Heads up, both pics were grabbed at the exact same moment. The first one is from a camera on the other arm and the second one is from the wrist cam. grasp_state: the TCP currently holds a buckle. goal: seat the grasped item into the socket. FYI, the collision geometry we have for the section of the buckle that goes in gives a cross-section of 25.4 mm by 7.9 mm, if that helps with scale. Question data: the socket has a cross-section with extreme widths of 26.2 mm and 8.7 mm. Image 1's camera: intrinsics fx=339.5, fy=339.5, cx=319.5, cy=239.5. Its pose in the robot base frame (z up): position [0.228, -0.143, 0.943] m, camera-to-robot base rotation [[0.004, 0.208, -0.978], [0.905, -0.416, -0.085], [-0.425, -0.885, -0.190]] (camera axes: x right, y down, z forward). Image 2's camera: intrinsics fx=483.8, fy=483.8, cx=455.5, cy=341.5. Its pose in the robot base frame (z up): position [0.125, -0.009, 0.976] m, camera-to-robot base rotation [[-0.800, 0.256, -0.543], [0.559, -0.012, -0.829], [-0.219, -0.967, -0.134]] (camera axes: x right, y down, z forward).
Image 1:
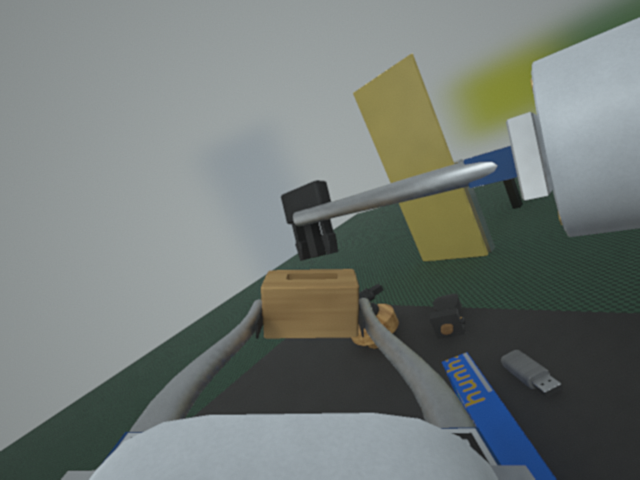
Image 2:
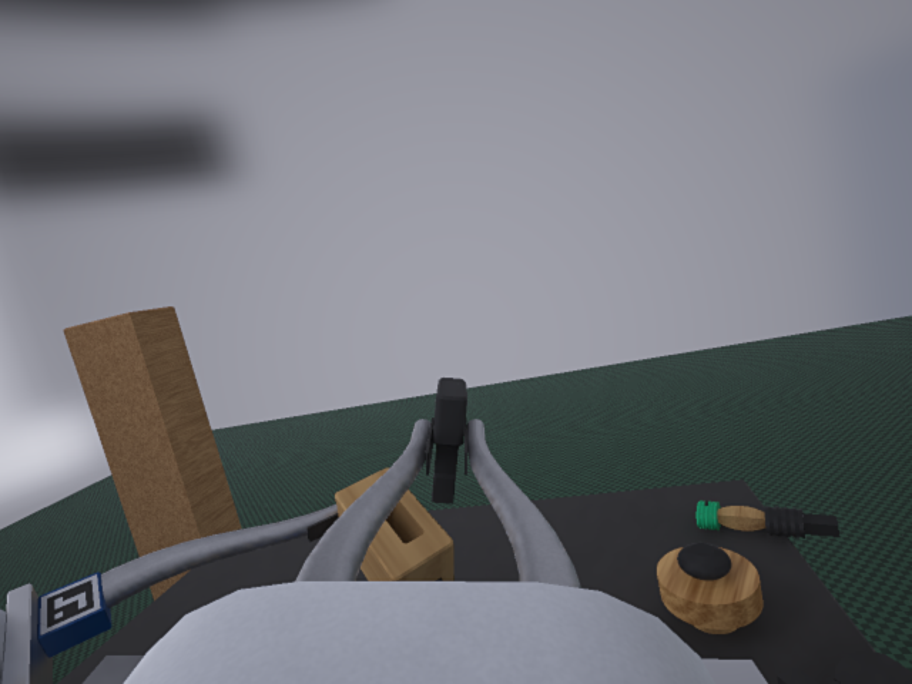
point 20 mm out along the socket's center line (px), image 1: (311, 238)
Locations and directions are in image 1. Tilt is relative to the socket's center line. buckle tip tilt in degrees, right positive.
12
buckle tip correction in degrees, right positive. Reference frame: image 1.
-12
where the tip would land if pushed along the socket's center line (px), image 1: (319, 264)
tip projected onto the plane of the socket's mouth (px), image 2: (443, 497)
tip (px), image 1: (319, 256)
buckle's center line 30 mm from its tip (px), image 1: (306, 204)
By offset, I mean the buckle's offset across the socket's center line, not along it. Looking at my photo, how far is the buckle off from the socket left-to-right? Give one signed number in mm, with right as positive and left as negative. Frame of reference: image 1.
+3.9 mm
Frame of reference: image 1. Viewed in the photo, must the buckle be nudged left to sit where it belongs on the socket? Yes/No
Yes
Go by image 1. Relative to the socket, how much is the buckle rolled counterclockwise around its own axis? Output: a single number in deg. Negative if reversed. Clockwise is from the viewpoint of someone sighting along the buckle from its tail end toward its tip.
-37
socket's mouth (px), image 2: (396, 514)
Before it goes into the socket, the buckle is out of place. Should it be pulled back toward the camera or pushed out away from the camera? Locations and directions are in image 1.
Pulled back
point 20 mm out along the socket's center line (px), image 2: (392, 474)
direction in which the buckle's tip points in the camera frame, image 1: [0.23, 0.97, -0.04]
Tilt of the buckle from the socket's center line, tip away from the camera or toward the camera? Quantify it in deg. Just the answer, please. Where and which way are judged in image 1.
toward, 17 deg
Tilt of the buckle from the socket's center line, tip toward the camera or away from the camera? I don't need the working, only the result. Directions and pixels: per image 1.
toward
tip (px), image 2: (443, 488)
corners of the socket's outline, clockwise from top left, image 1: (287, 273), (337, 272), (338, 279), (285, 279)
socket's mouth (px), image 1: (312, 276)
